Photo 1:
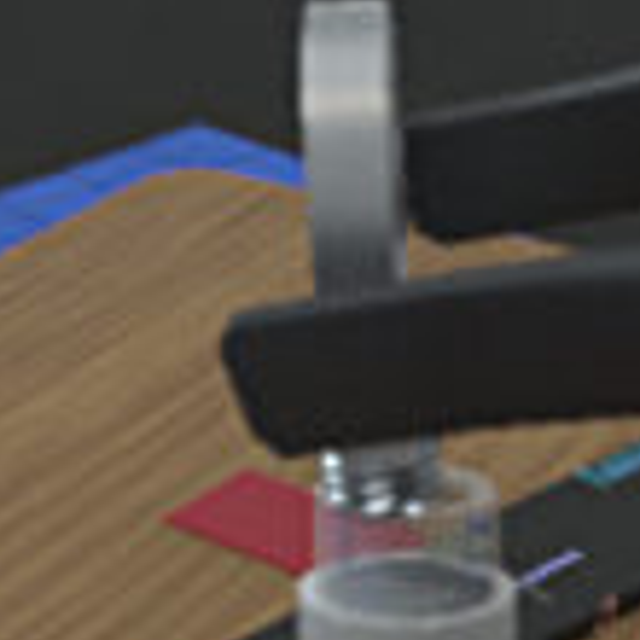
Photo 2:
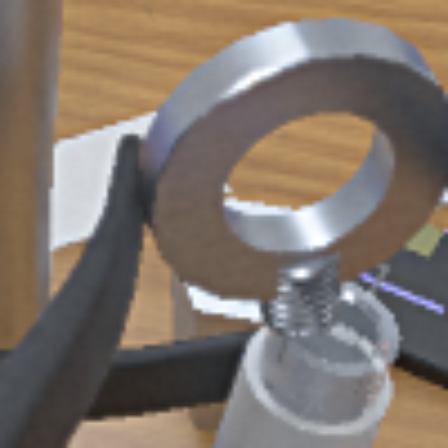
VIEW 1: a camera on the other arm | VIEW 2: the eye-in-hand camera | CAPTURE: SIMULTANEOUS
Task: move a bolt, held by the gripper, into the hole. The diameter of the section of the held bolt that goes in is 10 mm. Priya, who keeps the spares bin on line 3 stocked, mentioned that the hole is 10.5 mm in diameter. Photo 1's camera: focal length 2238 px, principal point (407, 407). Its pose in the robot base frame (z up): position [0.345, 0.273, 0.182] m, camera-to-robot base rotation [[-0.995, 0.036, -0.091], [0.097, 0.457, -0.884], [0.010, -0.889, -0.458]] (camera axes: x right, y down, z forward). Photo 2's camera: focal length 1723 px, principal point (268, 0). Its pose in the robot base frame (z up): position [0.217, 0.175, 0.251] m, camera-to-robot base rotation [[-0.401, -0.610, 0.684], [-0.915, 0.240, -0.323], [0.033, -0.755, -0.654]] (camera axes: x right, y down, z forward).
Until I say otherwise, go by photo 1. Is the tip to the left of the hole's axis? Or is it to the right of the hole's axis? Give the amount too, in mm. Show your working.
Tip at (383, 490), hole at (407, 490)
Gap along the axis ≈ 1.3 mm
Pushed straight in, it lands at (383, 505)
Its miss has a component of 23.7 px to the left
Scale that way ≈ 12.15 px/mm
Offset = 23.7 / 12.15 = 2.0 mm
So: 2.0 mm left

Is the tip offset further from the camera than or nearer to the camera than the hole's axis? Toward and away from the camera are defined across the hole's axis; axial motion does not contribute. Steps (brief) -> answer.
Photo 1: tip at (383, 490), hole at (407, 490)
Photo 2: tip at (300, 308), hole at (337, 325)
Let g be the gap along the axis, d the offset away from photo 1's camera, and s the offset to the right in photo 1
s ≈ -2.0 mm
In photo 1 it looks -0.1 mm out along the axis: 0.96 g + 0.29 d = -0.1
In photo 2 it looks -4.7 mm across the axis (right is positive): 0.81 d + 0.59 s = -4.7
Solving: g = 1.2 mm, d = -4.3 mm
So: Nearer

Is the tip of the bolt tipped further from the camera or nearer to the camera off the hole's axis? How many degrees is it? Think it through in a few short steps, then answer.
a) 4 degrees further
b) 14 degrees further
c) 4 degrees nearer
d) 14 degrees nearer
If it were straight, the bolt would be seen about 73° from end-on
It's seen about 59° from end-on
Its tail end leans 73 - 59 = 14° nearer to the camera, so its tip points further from the camera
So: b
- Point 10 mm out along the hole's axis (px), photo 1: (407, 373)
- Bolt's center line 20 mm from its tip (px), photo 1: (365, 267)
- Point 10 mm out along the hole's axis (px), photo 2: (360, 266)
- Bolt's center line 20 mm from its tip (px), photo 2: (300, 183)
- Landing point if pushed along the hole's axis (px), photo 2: (297, 316)
